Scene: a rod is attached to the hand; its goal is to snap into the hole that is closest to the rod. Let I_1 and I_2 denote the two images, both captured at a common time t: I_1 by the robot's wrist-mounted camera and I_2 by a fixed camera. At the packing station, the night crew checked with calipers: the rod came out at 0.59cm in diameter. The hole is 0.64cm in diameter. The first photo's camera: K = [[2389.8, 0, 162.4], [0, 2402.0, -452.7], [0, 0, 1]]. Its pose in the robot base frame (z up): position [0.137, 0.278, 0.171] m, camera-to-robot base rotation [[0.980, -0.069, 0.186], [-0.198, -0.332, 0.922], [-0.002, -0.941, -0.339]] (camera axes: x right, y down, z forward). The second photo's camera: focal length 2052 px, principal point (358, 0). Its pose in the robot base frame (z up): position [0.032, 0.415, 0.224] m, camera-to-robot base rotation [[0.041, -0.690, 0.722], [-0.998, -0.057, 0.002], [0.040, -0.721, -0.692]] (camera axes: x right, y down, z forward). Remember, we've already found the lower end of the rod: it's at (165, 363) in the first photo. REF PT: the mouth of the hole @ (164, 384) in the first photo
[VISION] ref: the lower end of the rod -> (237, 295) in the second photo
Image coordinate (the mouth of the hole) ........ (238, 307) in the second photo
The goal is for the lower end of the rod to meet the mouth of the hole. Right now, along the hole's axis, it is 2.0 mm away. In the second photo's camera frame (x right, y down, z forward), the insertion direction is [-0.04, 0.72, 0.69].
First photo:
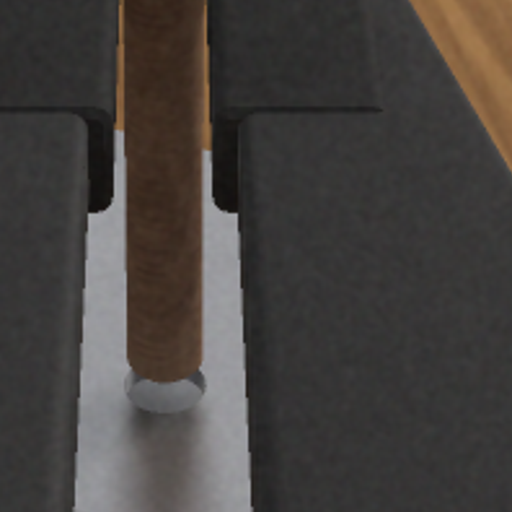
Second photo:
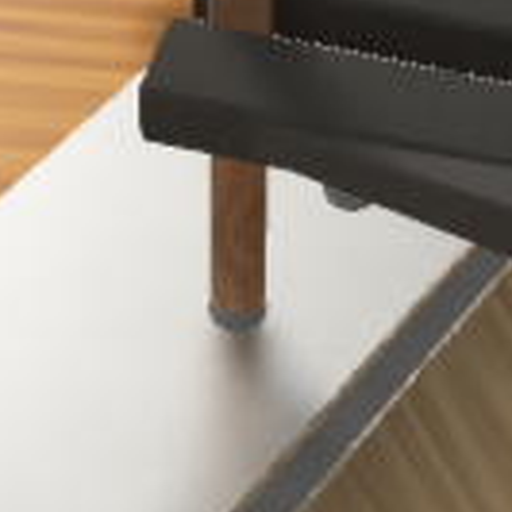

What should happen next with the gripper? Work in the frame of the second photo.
It's lined up and straight, so push it straight in.

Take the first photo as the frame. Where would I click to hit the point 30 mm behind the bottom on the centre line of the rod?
(163, 22)

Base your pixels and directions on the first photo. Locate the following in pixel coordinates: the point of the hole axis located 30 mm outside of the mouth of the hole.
(164, 44)

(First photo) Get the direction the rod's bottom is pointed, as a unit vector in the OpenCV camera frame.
[0.00, 0.94, 0.35]

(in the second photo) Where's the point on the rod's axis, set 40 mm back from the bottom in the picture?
(239, 30)

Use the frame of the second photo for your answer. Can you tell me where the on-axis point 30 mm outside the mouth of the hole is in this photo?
(237, 116)

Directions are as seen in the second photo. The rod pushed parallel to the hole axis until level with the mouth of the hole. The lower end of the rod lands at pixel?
(237, 307)

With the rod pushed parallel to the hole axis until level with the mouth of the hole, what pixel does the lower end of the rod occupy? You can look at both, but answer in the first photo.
(165, 384)
